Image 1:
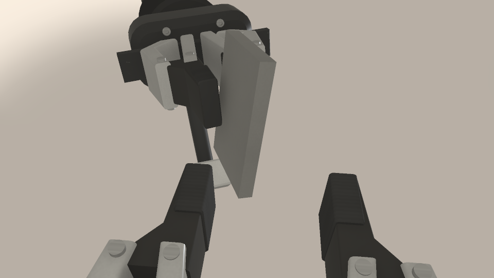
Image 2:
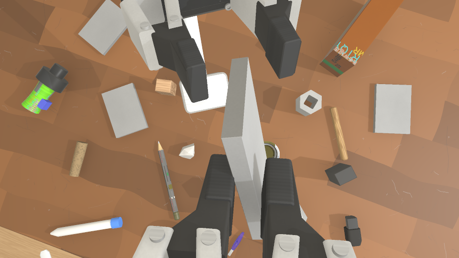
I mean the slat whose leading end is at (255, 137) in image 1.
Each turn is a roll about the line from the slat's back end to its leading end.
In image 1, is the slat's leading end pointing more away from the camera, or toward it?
toward
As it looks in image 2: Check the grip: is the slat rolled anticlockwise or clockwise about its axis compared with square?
anticlockwise
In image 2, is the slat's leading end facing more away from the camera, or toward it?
away
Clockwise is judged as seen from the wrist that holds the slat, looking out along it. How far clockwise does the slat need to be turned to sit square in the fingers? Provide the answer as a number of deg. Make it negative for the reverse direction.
+12.0
